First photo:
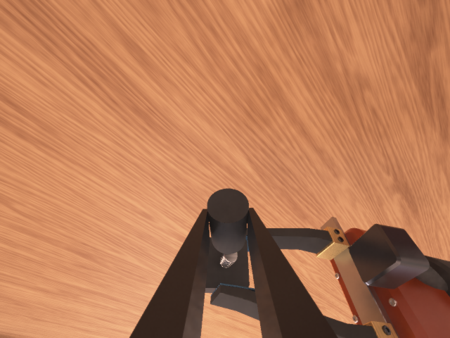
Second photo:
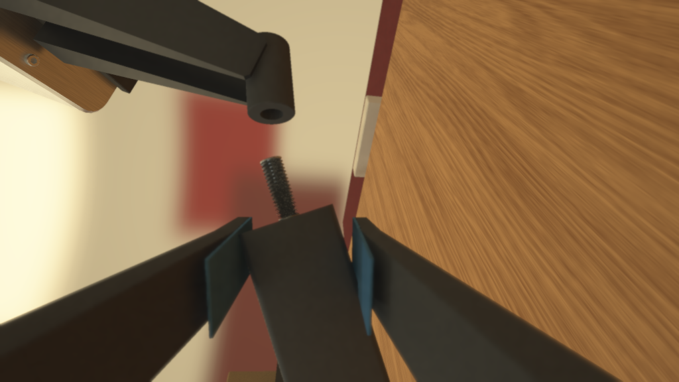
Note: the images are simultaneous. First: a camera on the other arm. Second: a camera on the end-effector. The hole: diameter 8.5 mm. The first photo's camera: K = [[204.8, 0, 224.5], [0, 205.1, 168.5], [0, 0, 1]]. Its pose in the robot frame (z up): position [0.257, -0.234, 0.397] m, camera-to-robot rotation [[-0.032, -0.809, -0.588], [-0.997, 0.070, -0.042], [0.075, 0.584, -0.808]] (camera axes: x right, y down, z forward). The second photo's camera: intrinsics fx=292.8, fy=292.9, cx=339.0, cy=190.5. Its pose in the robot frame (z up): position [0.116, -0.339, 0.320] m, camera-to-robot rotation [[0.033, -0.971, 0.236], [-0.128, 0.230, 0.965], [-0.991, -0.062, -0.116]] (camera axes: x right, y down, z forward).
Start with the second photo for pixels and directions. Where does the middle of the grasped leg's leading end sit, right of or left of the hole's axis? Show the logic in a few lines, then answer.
Tip at (270, 159), hole at (271, 114)
Gap along the axis ≈ 17.9 mm
Pushed straight in, it lands at (267, 113)
Its miss has a component of 4.1 px left
Scale that way ≈ 2.8 px/mm
Offset = 4.1 / 2.8 = 1.5 mm
=> left
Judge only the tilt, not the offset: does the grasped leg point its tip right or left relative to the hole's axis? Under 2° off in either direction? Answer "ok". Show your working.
Tip at (270, 159)
50 mm back along its center line: (314, 296)
If it were straight, that would be at (280, 310)
The difference has a component of 35.8 px right
At about 3.08 px/mm, that's 35.8 / 3.08 = 11.6 mm
Its back end leans asin(11.6 / 50) = 13° that way, so its tip points left
=> left
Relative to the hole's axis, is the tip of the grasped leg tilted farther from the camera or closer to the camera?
closer
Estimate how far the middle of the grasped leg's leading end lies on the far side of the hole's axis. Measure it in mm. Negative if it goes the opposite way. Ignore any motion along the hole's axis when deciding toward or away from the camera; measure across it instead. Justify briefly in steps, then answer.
The second photo: tip at (270, 159), hole at (271, 114)
The first photo: tip at (231, 254), hole at (228, 237)
Let g be the gap along the axis, d the offset away from the second photo's camera, and s the offset to the right in the second photo
s ≈ -1.5 mm
In the second photo it looks 15.3 mm out along the axis: 0.88 g + 0.47 d = 15.3
In the first photo it looks 1.3 mm across the axis (right is positive): -0.99 d - 0.14 s = 1.3
Solving: g = 18.0 mm, d = -1.1 mm
=> -1.1
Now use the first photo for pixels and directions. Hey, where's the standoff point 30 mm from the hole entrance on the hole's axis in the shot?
(228, 261)
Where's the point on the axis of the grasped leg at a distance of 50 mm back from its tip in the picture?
(220, 267)
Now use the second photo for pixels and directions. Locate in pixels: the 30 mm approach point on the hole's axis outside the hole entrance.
(277, 193)
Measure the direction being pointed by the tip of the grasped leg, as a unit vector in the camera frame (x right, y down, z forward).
[-0.31, -0.95, 0.04]
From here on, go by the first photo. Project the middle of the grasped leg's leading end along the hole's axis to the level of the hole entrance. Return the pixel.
(231, 239)
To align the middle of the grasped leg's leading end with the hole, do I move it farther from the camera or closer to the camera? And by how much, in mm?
farther, 1.3 mm
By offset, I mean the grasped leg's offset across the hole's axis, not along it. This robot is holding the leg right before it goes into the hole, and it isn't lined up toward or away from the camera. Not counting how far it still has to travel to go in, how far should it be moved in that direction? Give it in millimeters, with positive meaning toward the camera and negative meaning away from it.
-1.3 mm
